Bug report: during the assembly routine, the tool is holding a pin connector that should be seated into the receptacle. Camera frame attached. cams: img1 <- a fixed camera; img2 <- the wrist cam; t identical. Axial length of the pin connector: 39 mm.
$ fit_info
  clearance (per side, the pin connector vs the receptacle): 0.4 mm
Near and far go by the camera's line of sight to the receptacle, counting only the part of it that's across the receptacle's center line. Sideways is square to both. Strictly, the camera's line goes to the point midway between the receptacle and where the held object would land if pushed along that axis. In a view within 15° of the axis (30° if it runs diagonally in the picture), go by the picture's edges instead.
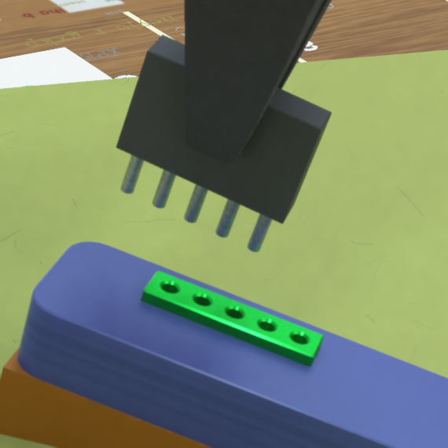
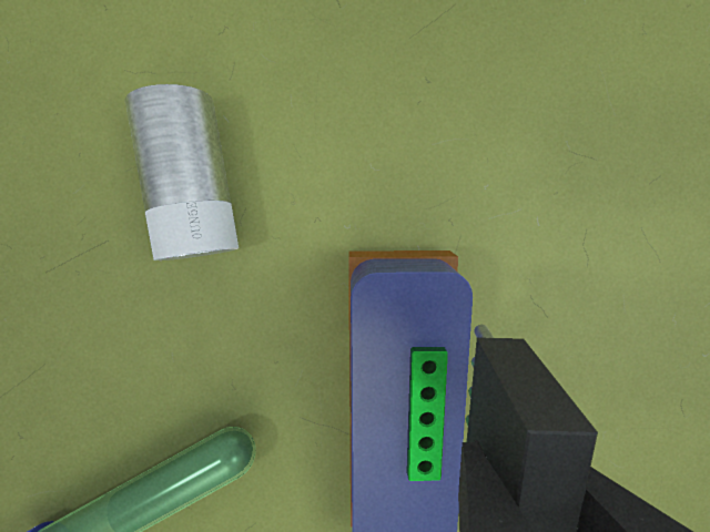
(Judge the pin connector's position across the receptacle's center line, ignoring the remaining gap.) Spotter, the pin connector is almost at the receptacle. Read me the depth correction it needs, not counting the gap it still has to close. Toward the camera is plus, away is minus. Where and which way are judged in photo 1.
+10 mm

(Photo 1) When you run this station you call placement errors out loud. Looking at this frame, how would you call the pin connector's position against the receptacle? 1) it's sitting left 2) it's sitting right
1

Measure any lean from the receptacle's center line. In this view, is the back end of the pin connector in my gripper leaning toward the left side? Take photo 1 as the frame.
No

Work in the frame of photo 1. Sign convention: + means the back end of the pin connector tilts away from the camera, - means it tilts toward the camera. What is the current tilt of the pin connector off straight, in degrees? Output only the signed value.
-4.2

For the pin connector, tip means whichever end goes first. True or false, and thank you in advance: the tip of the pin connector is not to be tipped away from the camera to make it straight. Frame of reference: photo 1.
True

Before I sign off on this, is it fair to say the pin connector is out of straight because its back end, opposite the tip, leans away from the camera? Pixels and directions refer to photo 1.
No
